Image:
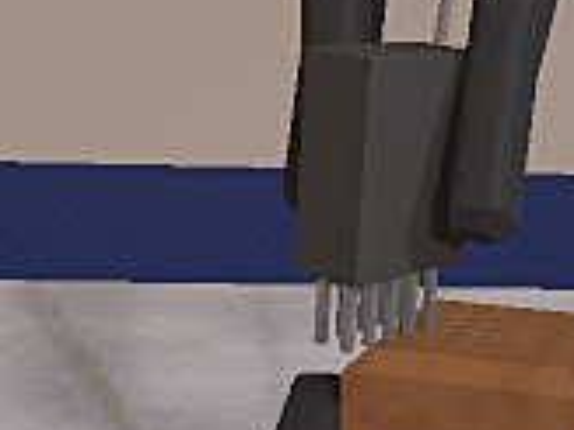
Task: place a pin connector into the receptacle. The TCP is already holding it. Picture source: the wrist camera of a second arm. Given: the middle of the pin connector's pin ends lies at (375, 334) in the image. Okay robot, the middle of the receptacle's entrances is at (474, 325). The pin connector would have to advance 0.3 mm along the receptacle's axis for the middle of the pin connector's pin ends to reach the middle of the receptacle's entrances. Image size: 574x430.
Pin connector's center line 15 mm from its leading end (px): (385, 196)
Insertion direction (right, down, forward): [-0.03, 0.95, 0.32]
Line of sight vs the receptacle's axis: 75°
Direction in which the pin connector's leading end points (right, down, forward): [-0.09, 0.93, 0.36]
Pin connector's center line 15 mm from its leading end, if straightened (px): (378, 195)
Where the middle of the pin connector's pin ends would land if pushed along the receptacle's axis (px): (375, 337)

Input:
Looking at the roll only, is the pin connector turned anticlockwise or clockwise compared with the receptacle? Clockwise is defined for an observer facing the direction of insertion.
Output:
Clockwise

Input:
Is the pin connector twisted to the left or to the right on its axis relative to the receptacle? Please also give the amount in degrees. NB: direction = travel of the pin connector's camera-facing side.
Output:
19° left

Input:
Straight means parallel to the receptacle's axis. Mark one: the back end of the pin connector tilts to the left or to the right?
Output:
right

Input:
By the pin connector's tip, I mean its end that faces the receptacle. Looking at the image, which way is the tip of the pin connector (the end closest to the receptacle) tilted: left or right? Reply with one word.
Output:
left

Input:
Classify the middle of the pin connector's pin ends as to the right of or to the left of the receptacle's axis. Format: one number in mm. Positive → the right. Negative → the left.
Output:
-10.9

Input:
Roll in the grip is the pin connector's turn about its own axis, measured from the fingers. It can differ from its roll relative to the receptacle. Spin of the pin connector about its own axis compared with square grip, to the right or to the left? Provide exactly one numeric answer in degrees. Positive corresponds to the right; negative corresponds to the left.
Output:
-19

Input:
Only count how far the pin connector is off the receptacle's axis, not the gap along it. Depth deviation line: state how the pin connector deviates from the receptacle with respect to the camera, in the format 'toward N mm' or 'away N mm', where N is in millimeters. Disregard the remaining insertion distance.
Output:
toward 6.2 mm
